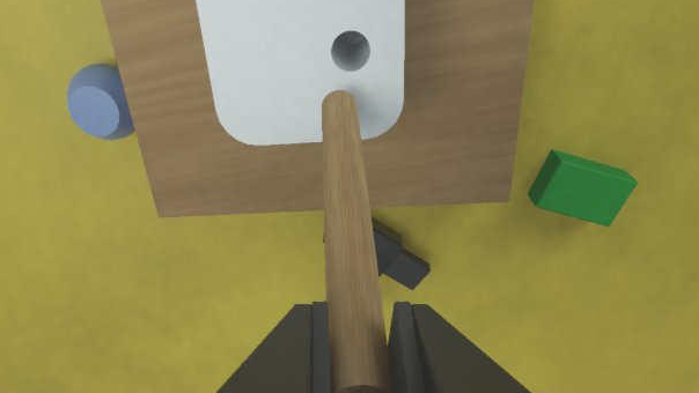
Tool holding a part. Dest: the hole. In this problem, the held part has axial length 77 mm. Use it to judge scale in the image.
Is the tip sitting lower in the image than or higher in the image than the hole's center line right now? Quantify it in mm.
11 mm lower
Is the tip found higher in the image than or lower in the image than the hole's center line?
Lower
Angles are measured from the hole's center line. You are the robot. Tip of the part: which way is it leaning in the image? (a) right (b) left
b
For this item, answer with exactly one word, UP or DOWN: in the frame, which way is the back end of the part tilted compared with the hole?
DOWN
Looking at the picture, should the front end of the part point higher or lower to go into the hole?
lower
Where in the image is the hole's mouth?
(350, 51)
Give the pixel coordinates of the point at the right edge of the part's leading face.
(356, 106)
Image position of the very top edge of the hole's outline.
(351, 30)
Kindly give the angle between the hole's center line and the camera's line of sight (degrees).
11
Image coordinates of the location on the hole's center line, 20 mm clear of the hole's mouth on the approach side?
(350, 71)
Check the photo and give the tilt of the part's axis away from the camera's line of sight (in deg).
27
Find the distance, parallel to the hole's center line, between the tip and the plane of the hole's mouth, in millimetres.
Unclear when looking along the axis: probably 0 to 15 mm. A side view would settle it.
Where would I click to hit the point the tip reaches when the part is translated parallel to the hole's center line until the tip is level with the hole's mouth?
(339, 98)
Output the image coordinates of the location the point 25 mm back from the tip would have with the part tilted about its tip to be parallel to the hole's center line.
(336, 144)
